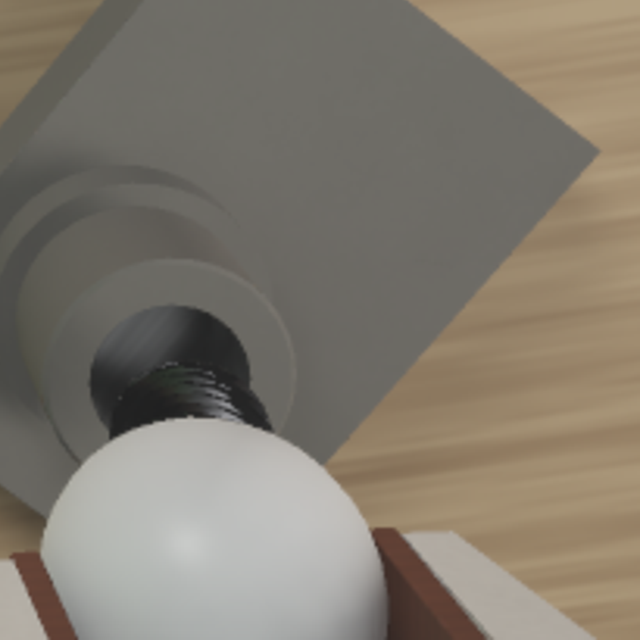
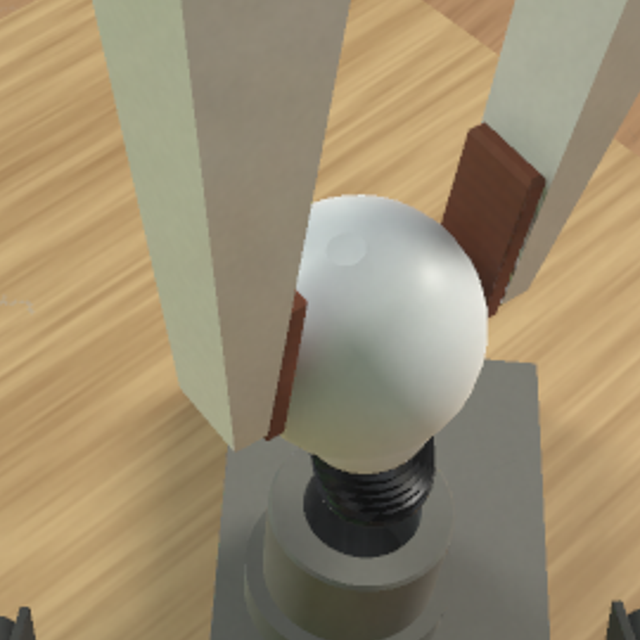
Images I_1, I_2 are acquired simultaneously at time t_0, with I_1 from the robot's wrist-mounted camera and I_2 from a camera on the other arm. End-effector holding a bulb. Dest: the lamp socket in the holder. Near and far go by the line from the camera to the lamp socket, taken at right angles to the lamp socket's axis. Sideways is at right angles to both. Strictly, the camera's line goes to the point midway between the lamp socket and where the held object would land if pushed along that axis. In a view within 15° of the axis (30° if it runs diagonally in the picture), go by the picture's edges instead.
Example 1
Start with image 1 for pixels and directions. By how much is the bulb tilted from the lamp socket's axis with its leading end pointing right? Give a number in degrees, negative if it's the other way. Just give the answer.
9
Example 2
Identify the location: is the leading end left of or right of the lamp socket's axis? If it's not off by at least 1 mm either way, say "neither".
neither
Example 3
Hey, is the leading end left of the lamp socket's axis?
Yes
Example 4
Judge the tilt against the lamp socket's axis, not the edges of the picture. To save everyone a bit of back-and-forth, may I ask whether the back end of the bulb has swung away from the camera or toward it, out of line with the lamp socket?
Toward
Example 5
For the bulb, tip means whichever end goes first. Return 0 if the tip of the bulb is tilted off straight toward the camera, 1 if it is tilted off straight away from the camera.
1
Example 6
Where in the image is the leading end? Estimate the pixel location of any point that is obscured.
(190,432)
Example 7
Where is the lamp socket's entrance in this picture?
(169,381)
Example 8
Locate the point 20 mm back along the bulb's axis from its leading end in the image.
(204,553)
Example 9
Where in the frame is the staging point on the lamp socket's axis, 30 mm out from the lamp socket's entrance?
(284,575)
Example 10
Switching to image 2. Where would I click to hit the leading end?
(375,476)
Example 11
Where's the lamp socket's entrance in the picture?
(362,505)
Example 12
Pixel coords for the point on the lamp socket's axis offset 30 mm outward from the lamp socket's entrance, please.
(403,317)
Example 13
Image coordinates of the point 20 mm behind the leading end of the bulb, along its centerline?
(361,366)
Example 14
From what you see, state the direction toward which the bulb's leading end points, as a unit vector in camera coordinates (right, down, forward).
[0.11, 0.38, 0.92]
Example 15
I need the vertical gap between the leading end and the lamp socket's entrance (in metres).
0.0070
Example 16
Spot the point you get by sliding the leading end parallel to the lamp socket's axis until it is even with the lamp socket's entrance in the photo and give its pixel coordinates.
(367,513)
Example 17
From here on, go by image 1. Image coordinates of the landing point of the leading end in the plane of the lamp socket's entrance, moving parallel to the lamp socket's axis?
(167,393)
